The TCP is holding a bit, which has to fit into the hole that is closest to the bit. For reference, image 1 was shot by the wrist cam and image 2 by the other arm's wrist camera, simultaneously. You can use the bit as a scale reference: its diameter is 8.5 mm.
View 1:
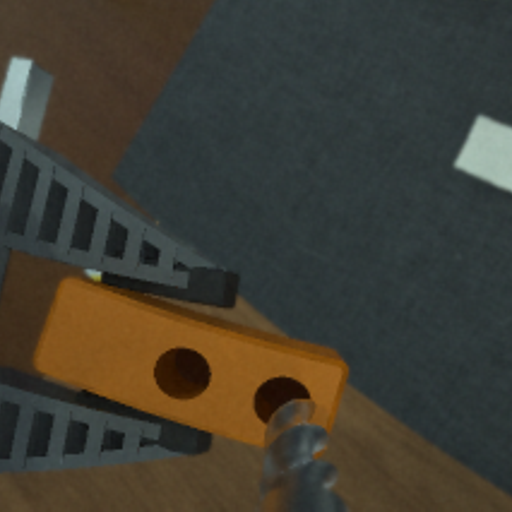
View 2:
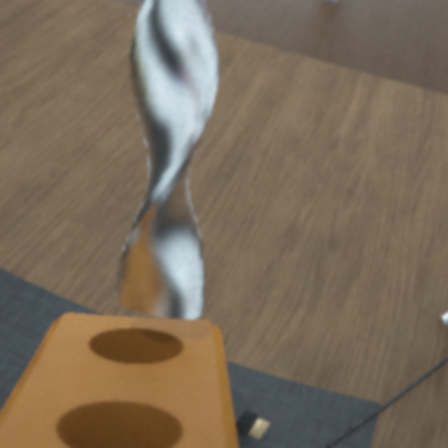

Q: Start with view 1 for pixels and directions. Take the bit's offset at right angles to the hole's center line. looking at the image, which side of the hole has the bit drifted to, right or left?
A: right

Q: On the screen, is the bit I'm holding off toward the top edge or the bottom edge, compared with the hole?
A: bottom
